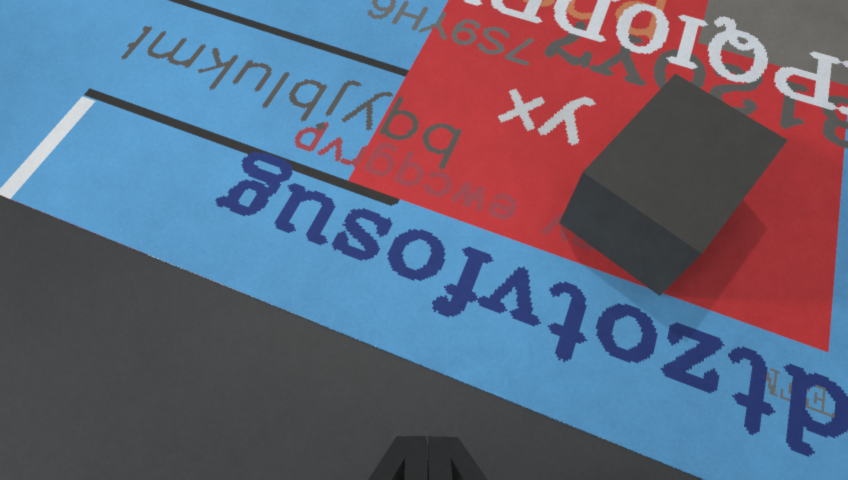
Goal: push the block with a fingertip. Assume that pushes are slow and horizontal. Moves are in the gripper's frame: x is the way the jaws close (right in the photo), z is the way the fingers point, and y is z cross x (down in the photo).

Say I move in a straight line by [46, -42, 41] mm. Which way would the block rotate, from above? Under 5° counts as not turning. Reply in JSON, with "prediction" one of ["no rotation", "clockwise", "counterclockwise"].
{"prediction": "clockwise"}

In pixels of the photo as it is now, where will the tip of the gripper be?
[648, 172]

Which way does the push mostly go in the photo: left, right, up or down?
up

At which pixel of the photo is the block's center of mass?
[667, 183]
